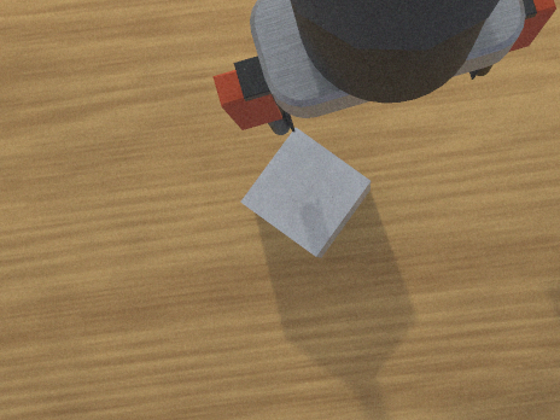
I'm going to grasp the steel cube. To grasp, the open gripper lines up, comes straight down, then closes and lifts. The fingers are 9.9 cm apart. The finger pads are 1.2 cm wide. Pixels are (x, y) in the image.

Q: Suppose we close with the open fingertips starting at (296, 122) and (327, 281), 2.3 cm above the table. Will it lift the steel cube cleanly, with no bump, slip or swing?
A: Yes
